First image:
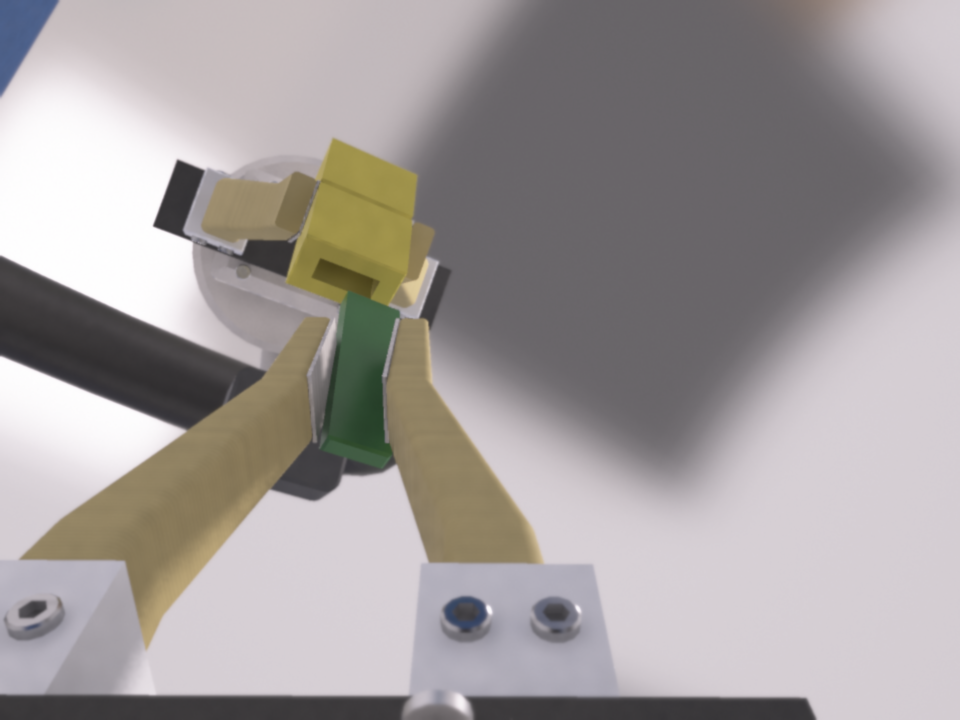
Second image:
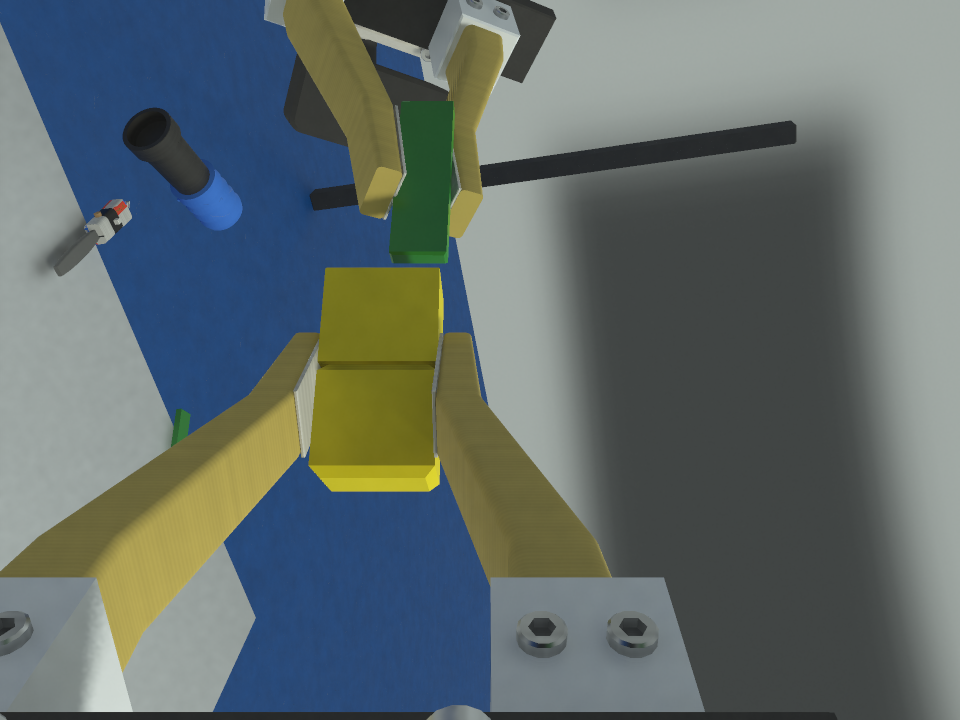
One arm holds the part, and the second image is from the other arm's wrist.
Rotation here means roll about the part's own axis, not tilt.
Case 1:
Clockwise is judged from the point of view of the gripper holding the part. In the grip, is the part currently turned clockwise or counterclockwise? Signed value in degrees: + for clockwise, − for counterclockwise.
28
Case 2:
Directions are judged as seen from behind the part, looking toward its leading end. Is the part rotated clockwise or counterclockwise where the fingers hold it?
clockwise
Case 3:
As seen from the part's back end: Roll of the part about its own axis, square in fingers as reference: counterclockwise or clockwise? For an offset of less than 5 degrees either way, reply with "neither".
clockwise
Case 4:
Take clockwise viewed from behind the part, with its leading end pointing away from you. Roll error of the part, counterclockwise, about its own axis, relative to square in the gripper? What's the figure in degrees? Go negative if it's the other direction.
-28
